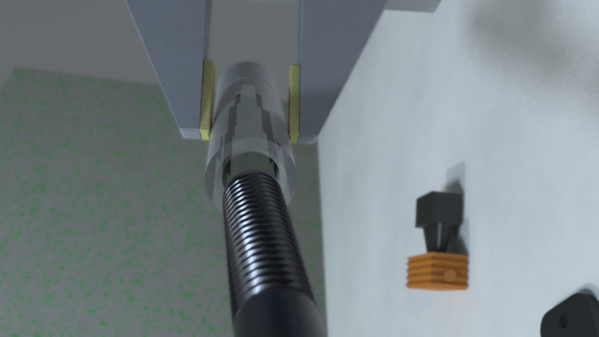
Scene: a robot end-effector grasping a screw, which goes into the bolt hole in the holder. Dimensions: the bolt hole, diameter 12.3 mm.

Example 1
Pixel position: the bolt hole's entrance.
(251, 180)

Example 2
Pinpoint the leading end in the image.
(252, 196)

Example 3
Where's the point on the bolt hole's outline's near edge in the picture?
(250, 153)

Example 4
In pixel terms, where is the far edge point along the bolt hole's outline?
(252, 207)

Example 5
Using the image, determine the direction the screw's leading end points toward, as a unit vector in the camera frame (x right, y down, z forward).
[-0.16, -0.39, 0.91]

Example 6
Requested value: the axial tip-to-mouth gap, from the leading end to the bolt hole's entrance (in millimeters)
7.6 mm

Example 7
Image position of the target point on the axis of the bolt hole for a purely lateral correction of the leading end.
(252, 196)

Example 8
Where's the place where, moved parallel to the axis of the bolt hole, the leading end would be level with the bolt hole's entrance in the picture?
(251, 181)

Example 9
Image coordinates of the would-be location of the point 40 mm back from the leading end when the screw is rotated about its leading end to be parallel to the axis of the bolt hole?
(258, 324)

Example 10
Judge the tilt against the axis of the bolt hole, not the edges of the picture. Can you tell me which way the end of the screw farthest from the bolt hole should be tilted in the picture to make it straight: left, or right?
Left

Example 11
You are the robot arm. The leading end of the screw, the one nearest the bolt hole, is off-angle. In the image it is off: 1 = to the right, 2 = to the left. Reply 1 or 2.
2
